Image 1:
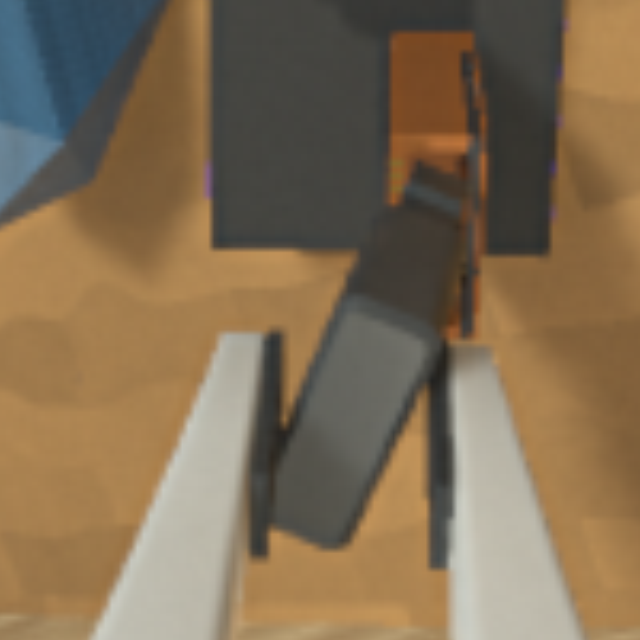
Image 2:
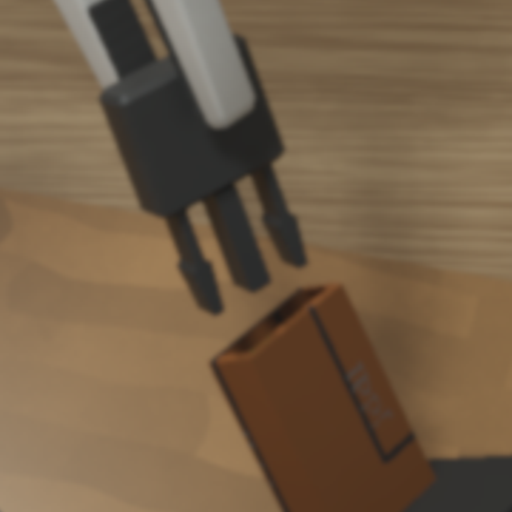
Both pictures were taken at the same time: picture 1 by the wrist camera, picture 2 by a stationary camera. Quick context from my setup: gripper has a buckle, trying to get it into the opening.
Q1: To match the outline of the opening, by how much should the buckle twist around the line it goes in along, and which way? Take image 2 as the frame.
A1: Anticlockwise, 20°.
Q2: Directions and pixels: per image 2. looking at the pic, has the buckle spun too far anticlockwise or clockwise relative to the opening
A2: clockwise
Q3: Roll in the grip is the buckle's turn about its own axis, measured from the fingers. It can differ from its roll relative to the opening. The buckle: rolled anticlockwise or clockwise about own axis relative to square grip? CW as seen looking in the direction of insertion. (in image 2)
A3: clockwise
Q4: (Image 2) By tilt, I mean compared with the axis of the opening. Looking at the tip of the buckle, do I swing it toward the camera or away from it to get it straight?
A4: Toward
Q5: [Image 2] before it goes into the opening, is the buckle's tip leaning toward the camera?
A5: no
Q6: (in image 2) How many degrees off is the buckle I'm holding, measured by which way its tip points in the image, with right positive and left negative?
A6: -5°
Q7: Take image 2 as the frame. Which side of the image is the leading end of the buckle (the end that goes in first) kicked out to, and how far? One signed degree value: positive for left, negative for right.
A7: 5°
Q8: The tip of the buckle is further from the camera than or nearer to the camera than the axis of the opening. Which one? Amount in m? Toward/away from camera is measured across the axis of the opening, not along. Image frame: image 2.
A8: nearer, 0.0039 m
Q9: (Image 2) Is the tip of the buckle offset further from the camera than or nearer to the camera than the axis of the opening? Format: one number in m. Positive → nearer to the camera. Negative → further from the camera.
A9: 0.0039
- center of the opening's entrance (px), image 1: (435,240)
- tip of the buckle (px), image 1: (411,245)
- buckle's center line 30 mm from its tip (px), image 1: (360,381)
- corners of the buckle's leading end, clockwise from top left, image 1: (416,158), (472,182), (407,328), (353,305)
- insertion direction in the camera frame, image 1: [0.02, -0.43, 0.90]
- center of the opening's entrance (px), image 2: (274,320)
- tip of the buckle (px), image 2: (253,285)
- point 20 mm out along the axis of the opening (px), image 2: (221,211)
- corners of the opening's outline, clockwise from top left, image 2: (219,355), (299,290), (328,286), (248,352)
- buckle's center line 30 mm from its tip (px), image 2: (190,117)
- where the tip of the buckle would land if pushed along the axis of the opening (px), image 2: (274,328)
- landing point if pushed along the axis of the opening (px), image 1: (411,215)
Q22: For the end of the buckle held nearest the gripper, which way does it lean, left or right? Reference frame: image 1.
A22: left
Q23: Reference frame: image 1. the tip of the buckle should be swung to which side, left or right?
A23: left
